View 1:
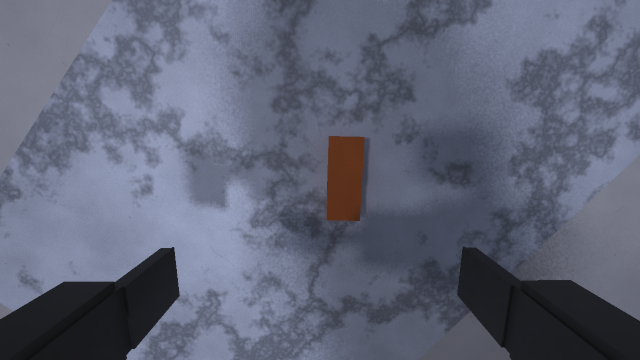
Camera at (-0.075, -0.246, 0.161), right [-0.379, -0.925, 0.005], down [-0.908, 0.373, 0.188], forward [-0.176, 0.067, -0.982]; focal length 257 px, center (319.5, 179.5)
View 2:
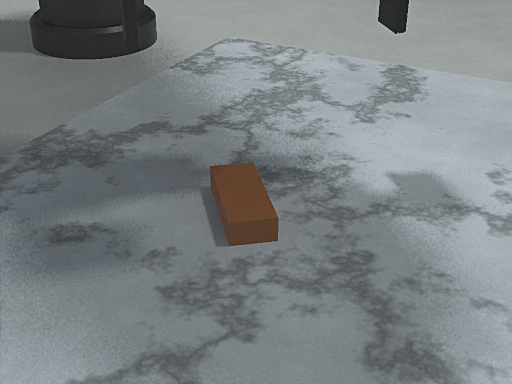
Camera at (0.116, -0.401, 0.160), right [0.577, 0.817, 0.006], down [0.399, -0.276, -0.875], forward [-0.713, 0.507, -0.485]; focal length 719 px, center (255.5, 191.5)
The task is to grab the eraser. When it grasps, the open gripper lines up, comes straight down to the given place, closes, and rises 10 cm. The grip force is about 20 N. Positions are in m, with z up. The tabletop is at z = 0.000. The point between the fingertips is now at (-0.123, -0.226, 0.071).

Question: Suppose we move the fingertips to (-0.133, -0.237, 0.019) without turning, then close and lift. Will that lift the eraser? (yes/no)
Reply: no

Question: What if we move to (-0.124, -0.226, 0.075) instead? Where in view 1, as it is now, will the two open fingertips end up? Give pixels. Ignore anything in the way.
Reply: (173, 279) and (465, 279)

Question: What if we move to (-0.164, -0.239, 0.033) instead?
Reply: (271, 289) and (467, 288)
